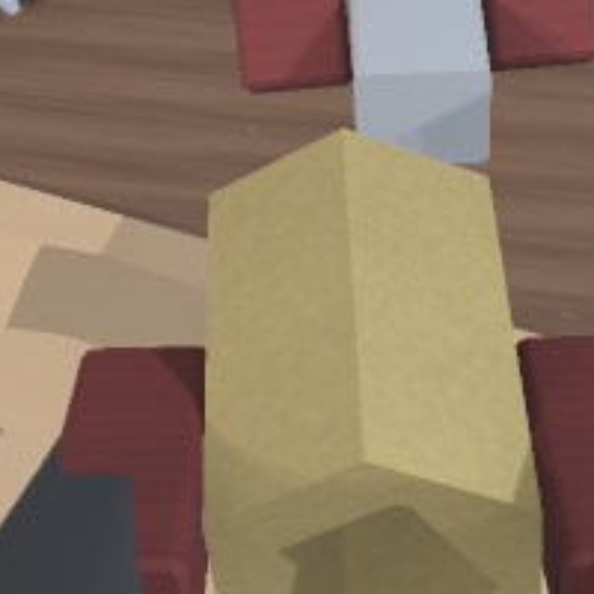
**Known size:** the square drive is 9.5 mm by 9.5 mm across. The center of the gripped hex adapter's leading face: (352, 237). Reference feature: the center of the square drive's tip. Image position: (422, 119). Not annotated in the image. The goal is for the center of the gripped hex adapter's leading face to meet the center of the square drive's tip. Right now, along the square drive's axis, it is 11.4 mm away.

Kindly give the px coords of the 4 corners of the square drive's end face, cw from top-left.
(353, 75), (491, 70), (489, 162), (357, 167)
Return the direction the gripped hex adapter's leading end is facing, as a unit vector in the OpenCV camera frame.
[0.03, -0.60, 0.80]
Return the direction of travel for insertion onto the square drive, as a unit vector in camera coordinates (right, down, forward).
[0.04, -0.64, 0.77]
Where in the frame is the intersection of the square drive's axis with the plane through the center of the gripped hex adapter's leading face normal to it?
(435, 247)
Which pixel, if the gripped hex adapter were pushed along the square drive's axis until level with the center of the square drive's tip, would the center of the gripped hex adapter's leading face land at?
(346, 110)
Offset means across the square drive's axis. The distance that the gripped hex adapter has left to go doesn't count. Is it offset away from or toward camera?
Toward
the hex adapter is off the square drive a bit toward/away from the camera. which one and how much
toward, 1.4 mm
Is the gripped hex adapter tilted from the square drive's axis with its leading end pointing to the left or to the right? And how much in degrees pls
Left, 1°
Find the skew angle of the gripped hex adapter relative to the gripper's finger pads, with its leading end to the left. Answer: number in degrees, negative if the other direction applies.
1
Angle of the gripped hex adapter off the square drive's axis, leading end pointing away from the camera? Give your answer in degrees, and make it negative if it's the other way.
3
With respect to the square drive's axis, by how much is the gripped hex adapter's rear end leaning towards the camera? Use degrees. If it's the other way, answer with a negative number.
3
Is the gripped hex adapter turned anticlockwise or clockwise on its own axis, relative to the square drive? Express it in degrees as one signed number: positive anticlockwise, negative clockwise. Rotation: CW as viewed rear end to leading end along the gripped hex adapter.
32
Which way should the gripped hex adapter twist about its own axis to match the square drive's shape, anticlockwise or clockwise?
Clockwise
